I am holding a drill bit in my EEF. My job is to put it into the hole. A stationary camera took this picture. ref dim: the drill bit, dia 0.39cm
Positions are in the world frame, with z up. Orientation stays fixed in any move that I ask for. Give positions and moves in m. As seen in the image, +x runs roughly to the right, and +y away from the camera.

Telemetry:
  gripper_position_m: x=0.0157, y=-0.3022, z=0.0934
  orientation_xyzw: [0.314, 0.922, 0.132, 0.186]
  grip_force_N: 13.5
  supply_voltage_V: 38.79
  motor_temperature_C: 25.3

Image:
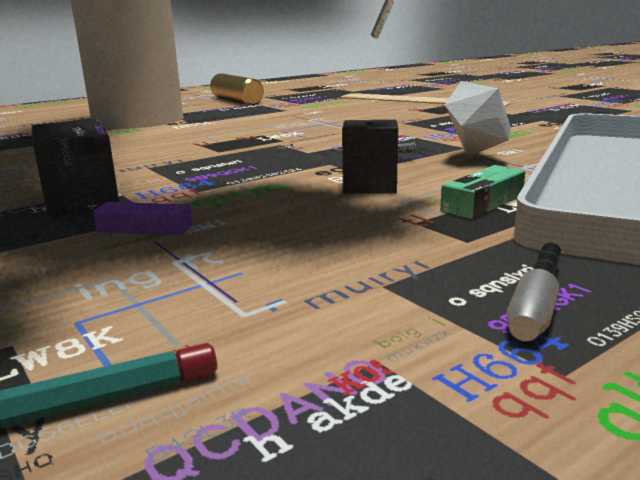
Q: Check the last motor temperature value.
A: 25.3 C
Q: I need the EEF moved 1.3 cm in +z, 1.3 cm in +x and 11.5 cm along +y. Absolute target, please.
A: x=0.0287, y=-0.1872, z=0.1064
